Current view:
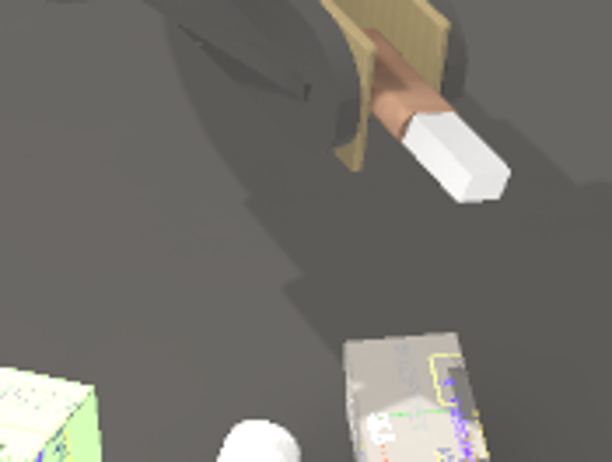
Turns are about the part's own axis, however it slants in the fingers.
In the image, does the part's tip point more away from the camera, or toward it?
toward
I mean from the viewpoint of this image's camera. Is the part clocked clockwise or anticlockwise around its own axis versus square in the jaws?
clockwise
